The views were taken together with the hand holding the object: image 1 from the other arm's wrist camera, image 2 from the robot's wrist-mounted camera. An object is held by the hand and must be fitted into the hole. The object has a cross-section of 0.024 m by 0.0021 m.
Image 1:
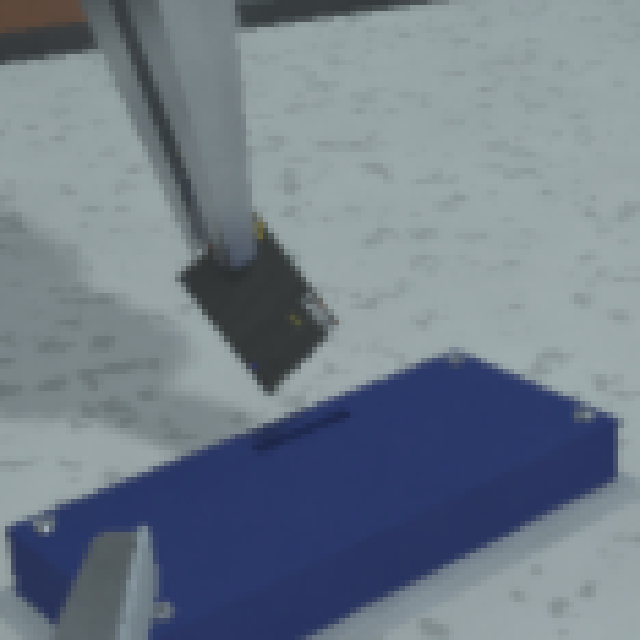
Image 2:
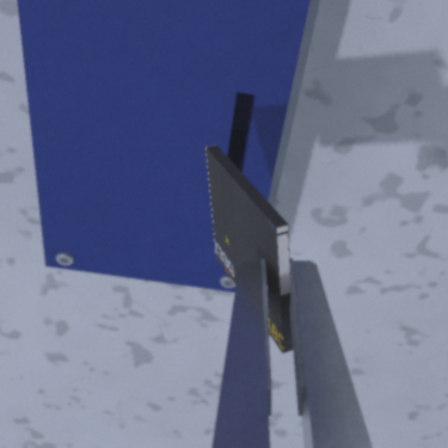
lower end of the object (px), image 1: (305, 360)
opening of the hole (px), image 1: (302, 430)
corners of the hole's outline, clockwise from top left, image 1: (249, 447), (343, 409), (353, 415), (260, 453)
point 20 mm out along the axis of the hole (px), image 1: (297, 347)
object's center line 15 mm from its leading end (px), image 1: (263, 305)
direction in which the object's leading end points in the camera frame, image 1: [0.56, 0.77, 0.29]
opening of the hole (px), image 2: (238, 140)
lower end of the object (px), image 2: (215, 202)
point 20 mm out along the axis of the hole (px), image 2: (229, 213)
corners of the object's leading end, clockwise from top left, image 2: (205, 146), (215, 144), (225, 254), (215, 256)
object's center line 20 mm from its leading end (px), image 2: (256, 254)
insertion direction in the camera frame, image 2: [0.09, -0.71, 0.70]
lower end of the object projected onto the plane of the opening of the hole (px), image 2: (225, 136)
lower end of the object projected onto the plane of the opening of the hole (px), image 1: (309, 435)
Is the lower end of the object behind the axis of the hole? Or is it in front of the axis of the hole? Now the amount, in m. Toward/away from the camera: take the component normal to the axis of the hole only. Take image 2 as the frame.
0.0005 m in front
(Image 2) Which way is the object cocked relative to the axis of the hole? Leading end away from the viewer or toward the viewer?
away
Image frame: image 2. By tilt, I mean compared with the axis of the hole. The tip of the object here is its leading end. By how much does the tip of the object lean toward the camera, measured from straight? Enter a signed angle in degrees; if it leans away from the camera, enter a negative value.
-24°
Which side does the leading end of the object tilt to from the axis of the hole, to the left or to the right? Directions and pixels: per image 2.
left
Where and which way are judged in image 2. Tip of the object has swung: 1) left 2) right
1
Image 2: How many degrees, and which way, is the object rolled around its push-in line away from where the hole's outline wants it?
8° counterclockwise.
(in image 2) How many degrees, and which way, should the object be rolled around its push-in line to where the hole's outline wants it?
8° clockwise.
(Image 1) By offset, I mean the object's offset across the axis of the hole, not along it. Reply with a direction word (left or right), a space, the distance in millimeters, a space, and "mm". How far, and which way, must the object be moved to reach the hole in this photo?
left 1.4 mm
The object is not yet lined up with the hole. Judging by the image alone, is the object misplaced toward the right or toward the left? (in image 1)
Toward the right
